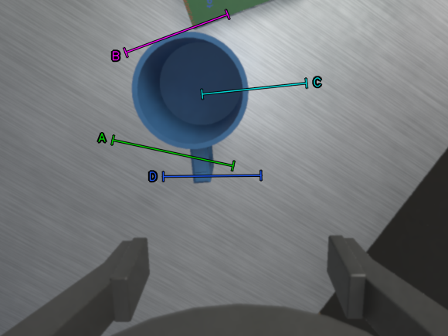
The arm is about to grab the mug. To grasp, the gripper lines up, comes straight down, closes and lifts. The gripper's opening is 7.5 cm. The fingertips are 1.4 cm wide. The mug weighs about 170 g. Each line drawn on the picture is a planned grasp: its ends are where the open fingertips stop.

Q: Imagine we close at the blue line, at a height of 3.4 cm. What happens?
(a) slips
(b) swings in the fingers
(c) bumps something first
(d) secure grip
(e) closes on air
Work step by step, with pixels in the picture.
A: Open fingertips: (163, 176) and (260, 175)
Way in: clear.
The fingers overlap it by 3.0 cm from their tips.
Width at the pads: 1.1 cm
Once gripped, the pads press on it head-on.
Weight: about 170 g
Center of mass: (198, 95), 5.7 cm horizontally from the middle of where it's gripped
The pads can hold that.
Answer: d
